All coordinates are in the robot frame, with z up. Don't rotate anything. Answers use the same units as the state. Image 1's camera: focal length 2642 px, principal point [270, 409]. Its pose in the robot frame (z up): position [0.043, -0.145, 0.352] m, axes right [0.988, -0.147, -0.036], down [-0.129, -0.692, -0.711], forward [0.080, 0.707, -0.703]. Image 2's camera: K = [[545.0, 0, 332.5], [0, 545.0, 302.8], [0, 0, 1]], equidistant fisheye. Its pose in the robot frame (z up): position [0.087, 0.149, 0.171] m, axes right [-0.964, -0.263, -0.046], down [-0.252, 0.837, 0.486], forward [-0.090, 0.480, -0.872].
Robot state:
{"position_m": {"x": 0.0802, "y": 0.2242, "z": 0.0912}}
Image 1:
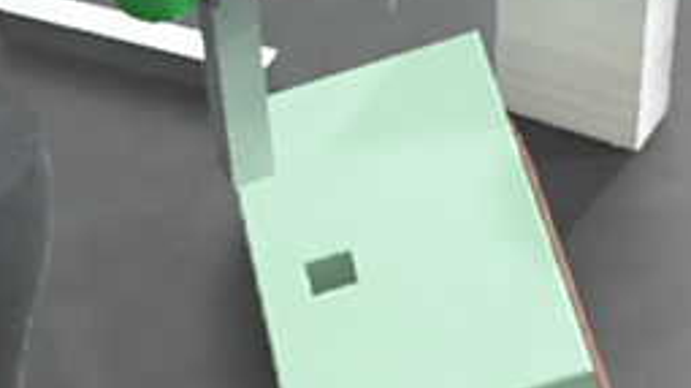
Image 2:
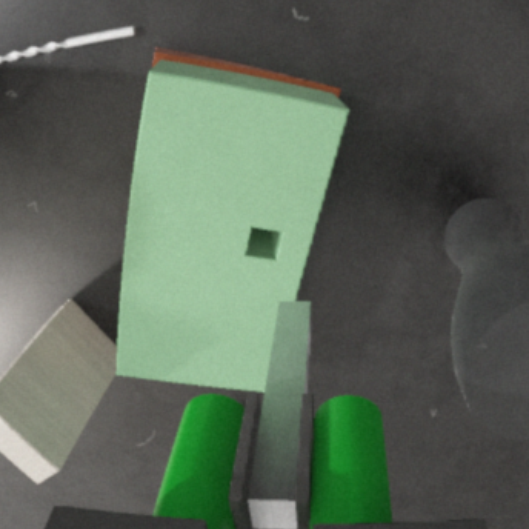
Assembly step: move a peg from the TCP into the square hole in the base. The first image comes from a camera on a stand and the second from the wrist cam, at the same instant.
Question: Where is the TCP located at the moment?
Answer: {"x": 0.0802, "y": 0.2242, "z": 0.0912}
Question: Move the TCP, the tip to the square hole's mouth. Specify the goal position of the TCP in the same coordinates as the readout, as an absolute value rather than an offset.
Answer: {"x": 0.0937, "y": 0.2160, "z": 0.0712}
